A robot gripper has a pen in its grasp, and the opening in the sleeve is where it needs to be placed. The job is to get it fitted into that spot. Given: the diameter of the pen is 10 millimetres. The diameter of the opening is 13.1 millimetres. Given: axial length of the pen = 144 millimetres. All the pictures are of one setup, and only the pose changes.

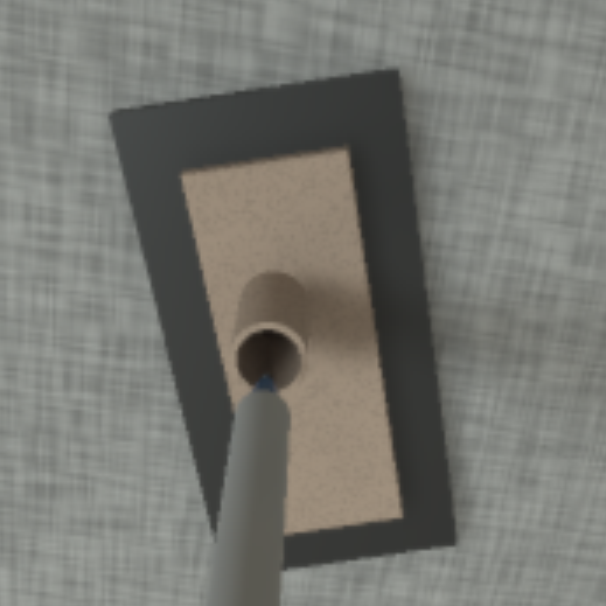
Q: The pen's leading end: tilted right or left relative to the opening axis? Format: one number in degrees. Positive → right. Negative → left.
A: 0
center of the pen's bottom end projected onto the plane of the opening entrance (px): (268,361)

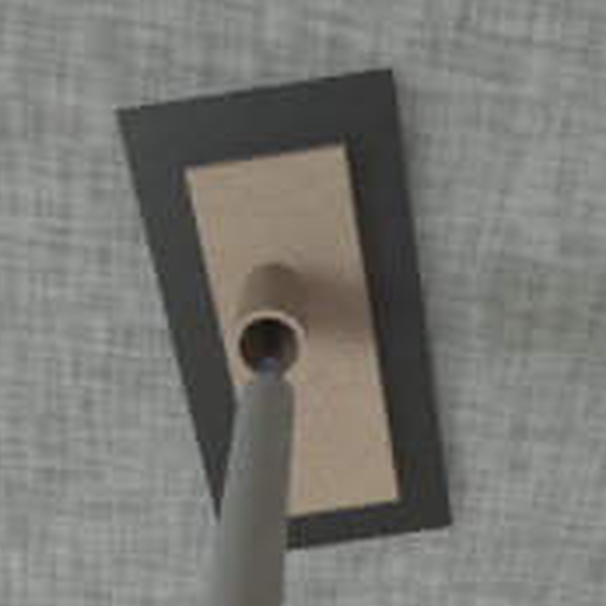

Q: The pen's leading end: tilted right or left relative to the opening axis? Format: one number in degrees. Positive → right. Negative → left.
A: 0
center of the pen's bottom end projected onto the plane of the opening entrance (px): (275,320)

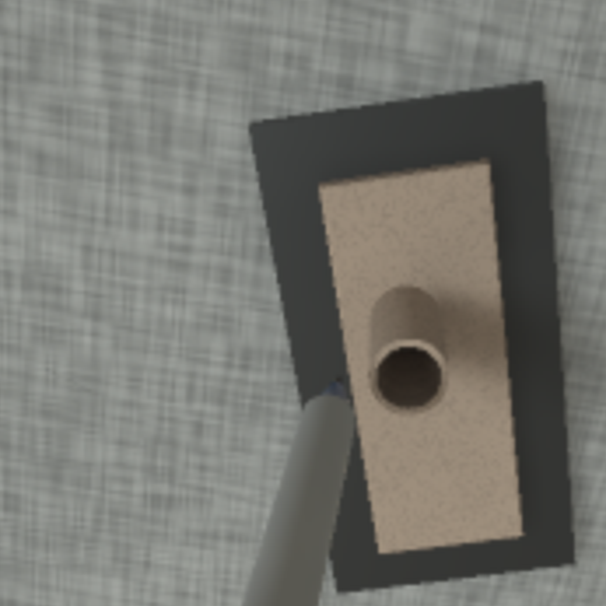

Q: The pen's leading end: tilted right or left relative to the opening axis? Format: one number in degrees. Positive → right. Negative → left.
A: 4
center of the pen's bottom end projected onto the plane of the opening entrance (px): (339,376)

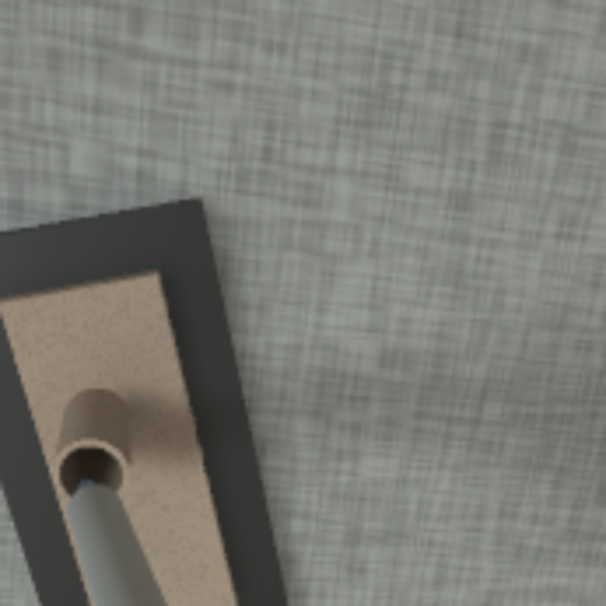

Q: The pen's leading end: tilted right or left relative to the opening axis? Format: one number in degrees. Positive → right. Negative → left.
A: -8
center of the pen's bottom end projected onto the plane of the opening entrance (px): (87,452)

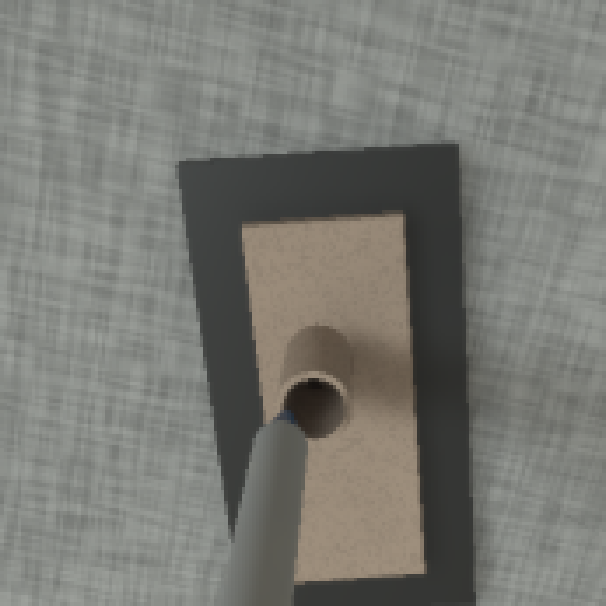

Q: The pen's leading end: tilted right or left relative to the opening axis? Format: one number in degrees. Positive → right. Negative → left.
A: 0
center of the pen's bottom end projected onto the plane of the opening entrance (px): (289,394)

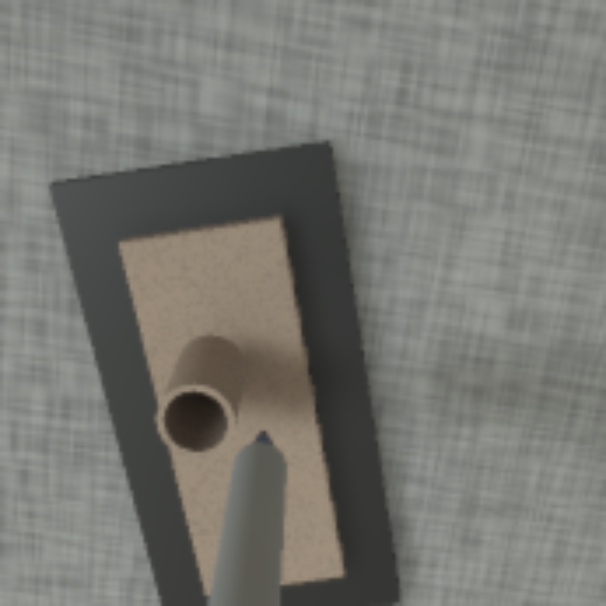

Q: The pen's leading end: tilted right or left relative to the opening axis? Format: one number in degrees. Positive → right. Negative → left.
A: -1
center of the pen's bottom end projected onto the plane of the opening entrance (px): (266,420)
